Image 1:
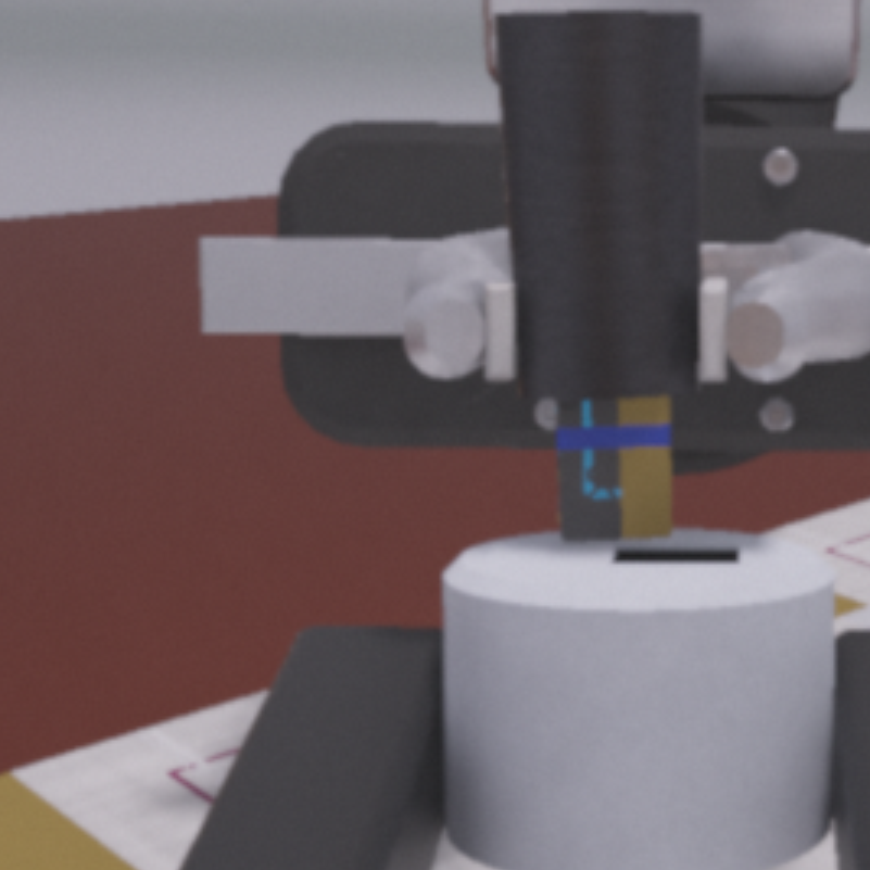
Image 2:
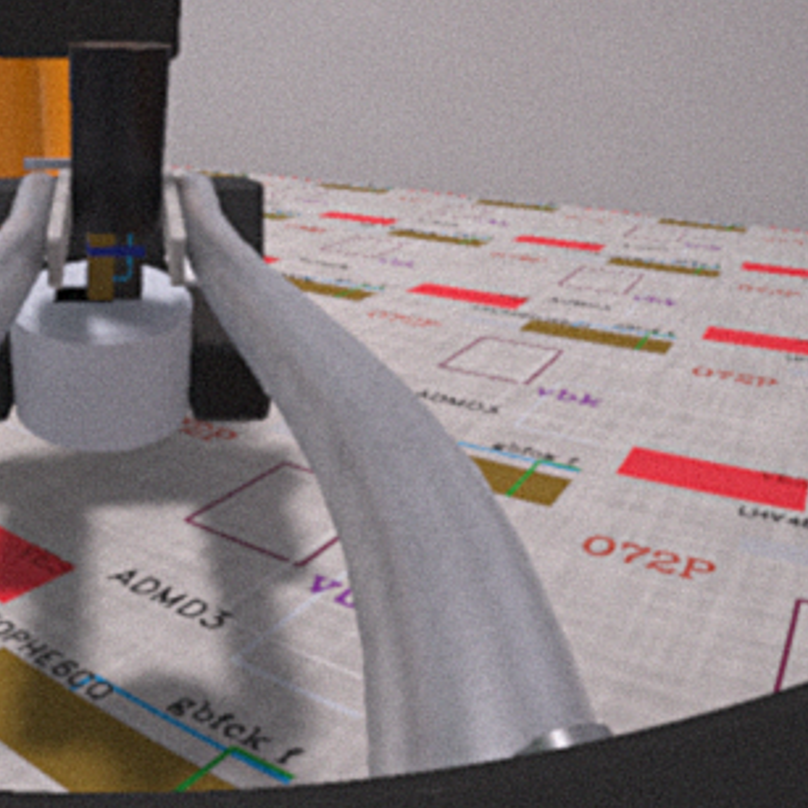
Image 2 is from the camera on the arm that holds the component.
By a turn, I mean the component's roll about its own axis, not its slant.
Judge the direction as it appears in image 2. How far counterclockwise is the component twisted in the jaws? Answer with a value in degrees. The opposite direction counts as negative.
+7
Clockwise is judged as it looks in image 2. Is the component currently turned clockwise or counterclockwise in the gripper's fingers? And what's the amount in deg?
Counterclockwise, 7°
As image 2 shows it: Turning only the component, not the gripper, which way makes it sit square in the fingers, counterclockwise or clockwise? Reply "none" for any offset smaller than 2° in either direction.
Clockwise
